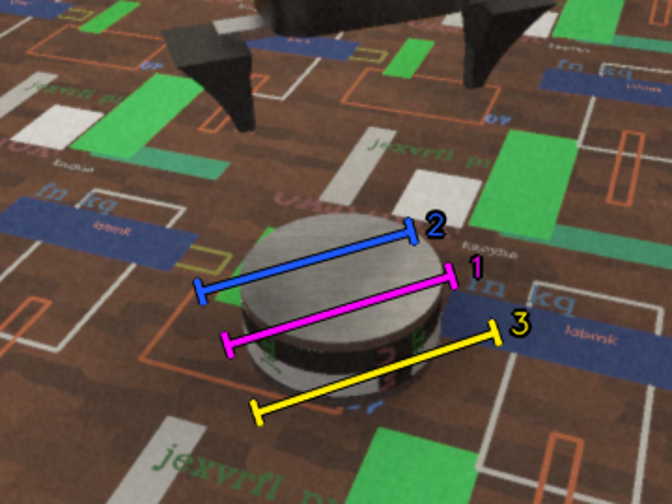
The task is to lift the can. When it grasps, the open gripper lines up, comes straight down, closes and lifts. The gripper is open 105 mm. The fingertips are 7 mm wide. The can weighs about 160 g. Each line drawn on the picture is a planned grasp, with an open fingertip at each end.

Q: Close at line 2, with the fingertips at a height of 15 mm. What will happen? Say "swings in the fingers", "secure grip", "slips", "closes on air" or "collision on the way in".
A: slips
